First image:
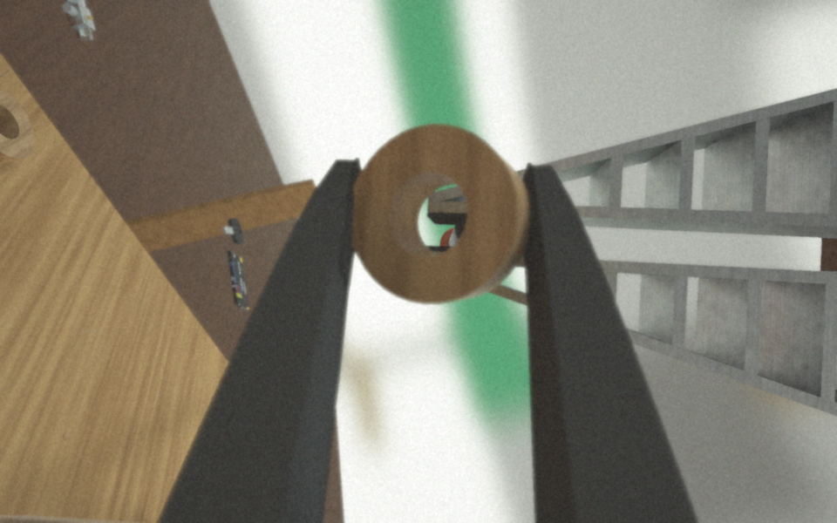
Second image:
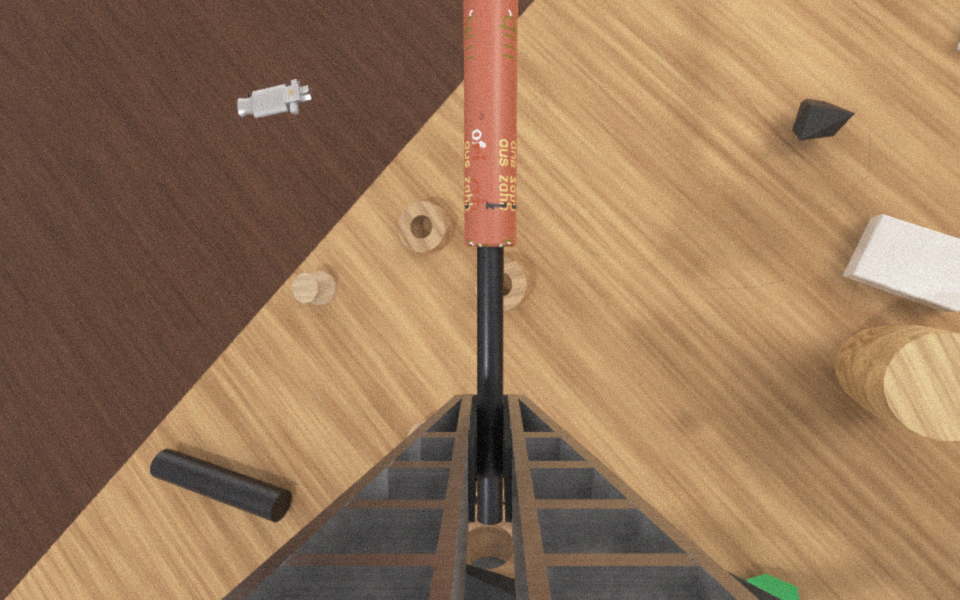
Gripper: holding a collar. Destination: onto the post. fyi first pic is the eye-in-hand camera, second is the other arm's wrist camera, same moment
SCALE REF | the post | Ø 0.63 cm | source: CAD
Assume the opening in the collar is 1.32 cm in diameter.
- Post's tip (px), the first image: (470, 229)
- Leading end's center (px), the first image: (452, 221)
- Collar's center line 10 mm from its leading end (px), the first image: (432, 215)
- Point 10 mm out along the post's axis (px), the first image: (474, 224)
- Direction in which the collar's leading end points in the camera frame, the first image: [0.39, 0.02, 0.92]
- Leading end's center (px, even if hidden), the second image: (488, 545)
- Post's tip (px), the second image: (489, 518)
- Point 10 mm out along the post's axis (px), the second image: (489, 557)
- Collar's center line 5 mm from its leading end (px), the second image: (488, 559)
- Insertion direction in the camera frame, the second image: [0.00, -1.00, -0.10]
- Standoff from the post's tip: 0.9 cm
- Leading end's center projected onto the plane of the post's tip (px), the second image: (488, 510)
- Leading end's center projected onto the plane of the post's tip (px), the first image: (450, 225)
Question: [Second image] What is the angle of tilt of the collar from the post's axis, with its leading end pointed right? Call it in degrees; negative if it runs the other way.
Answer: -1.0
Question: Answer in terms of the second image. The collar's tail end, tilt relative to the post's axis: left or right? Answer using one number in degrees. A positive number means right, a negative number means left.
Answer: 1.0
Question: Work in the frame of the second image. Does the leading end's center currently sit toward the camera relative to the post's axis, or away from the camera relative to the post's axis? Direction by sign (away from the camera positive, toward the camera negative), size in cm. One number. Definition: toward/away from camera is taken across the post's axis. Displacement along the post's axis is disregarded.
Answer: 0.4
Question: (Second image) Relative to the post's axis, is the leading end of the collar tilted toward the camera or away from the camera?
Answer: Toward
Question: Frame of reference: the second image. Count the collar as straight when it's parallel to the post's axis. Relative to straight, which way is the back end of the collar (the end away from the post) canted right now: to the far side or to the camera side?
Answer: Far side
